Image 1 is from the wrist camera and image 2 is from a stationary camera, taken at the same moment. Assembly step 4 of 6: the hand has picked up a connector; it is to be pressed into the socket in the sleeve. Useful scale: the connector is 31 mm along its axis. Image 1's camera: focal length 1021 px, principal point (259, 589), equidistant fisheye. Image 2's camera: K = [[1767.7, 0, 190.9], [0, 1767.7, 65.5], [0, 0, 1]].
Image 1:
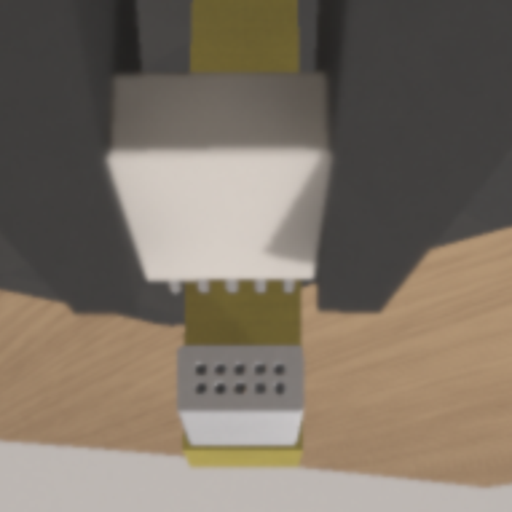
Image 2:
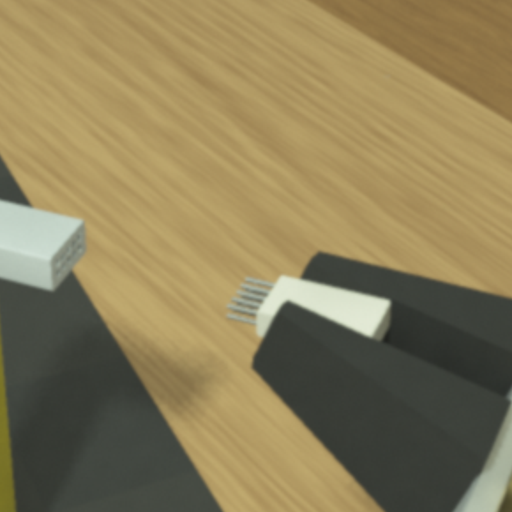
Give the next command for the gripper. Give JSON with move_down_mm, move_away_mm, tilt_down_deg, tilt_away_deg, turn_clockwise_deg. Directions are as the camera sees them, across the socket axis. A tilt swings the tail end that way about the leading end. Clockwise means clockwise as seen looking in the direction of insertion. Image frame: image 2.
{"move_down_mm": -0.1, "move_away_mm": -0.2, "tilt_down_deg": 0, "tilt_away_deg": 0, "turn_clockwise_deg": 0}
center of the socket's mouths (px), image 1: (240, 378)
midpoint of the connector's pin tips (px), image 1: (232, 274)
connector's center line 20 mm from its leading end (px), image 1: (225, 184)
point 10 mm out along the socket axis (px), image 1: (238, 358)
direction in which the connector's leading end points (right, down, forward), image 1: [0.00, 0.03, 1.00]
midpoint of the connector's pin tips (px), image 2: (237, 297)
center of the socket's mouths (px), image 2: (68, 255)
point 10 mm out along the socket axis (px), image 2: (110, 265)
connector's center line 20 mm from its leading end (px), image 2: (327, 319)
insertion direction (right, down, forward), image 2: [-0.92, -0.18, 0.36]
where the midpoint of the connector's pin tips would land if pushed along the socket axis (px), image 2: (69, 256)
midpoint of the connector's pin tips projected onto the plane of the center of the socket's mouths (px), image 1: (239, 376)
